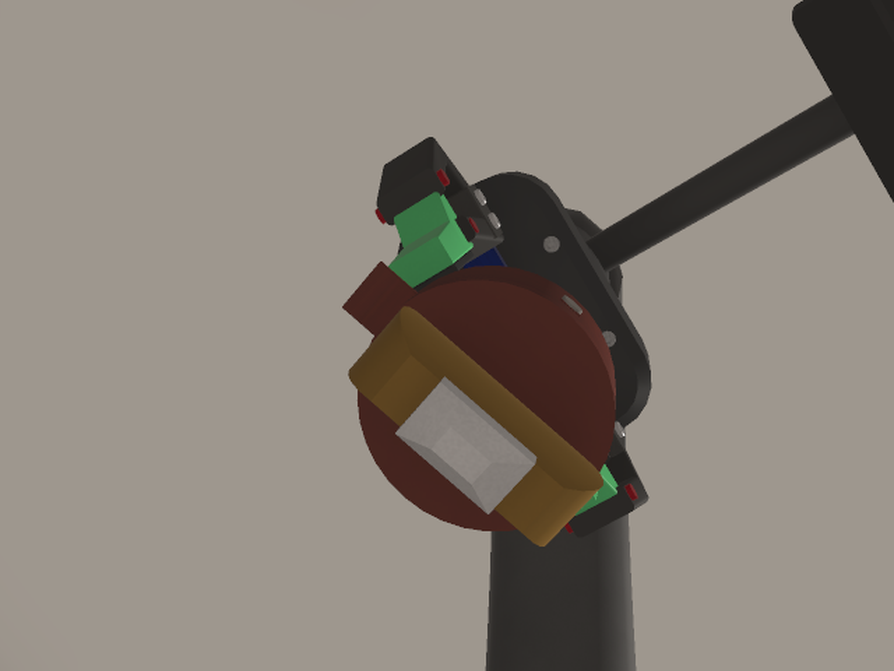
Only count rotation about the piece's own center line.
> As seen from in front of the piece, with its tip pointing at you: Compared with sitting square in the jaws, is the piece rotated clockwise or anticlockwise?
anticlockwise
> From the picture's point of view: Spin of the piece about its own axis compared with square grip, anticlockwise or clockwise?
anticlockwise
